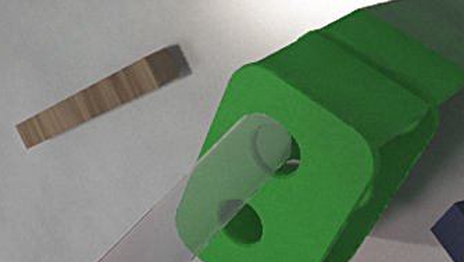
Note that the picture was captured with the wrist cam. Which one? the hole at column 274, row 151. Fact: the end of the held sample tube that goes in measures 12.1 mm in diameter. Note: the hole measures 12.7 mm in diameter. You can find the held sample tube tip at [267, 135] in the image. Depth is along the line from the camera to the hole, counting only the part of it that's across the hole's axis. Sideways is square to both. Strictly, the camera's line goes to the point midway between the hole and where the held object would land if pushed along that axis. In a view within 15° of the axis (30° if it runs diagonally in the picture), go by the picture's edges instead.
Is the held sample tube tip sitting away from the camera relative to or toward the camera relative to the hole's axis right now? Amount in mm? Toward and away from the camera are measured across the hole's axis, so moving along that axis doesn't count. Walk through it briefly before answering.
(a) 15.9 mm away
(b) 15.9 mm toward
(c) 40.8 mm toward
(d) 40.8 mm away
Tip at [267, 135], hole at [274, 151]
Gap along the axis ≈ 16.8 mm
Pushed straight in, it lands at [313, 106]
Its miss has a component of 57.3 px toward the camera
Scale that way ≈ 3.6 px/mm
Offset = 57.3 / 3.6 = 15.9 mm
So: b
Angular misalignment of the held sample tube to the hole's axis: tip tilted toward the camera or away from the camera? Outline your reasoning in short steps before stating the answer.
If it were straight, the held sample tube would be seen about 42° from end-on
It's seen about 52° from end-on
Its tail end leans 52 - 42 = 10° away from the camera, so its tip points toward the camera
So: toward
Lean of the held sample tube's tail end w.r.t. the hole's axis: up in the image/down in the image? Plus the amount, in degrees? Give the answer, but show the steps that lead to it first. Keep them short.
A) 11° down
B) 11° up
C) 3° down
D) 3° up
Tip at [267, 135]
30 mm back along its center line: [177, 228]
If it were straight, that would be at [170, 194]
The difference has a component of 32.0 px down in the image
At about 5.45 px/mm, that's 32.0 / 5.45 = 5.9 mm
Its tail end leans asin(5.9 / 30) = 11° that way, so its tip points up in the image
So: A
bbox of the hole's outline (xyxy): [251, 125, 299, 176]
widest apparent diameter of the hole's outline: 56 px
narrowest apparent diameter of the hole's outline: 42 px
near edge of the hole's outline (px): [293, 139]
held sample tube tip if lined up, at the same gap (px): [229, 179]
